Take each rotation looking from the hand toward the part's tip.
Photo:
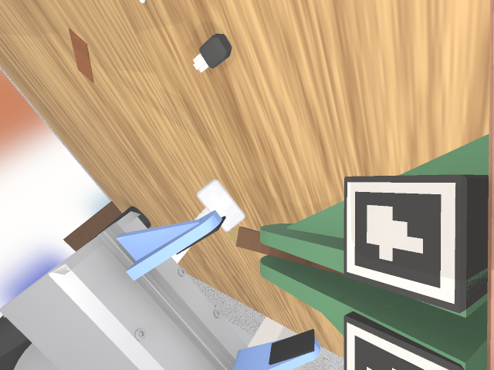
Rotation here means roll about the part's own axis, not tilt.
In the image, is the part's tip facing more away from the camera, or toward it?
away

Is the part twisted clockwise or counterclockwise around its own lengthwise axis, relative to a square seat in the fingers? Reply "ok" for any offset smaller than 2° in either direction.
clockwise

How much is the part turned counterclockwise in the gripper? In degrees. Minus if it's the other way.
-12
